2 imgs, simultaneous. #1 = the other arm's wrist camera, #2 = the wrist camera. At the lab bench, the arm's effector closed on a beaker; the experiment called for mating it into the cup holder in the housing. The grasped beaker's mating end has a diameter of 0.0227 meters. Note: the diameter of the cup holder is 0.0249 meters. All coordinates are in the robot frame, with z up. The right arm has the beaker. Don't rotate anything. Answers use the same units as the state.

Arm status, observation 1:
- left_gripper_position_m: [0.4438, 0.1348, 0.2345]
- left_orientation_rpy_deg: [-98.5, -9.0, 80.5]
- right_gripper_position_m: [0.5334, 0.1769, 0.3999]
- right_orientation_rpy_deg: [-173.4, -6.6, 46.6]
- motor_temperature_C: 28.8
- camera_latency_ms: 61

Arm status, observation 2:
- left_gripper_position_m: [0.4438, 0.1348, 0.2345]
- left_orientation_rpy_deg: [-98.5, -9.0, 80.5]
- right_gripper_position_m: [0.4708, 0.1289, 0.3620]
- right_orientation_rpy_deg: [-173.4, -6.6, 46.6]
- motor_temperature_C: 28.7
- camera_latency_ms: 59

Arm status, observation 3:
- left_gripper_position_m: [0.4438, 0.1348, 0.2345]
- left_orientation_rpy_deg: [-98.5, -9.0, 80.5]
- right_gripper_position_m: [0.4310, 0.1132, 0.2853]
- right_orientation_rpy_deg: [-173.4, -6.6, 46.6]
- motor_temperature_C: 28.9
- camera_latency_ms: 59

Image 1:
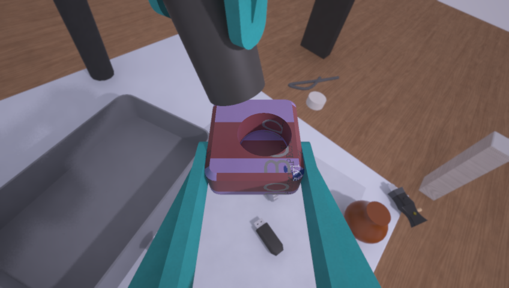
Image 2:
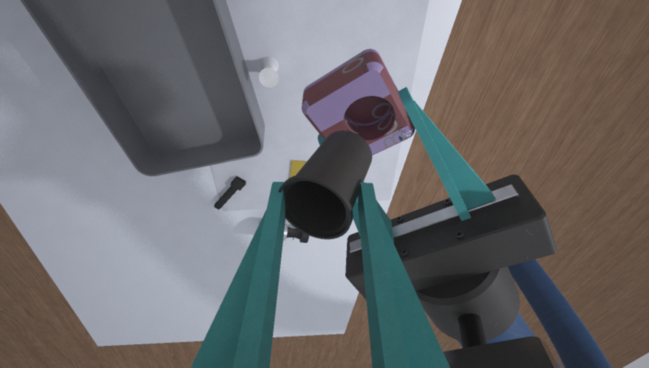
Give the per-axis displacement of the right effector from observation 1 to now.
[-0.1024, -0.0637, -0.1146]
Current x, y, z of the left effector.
[0.4438, 0.1348, 0.2345]
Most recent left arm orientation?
[-98.5, -9.0, 80.5]
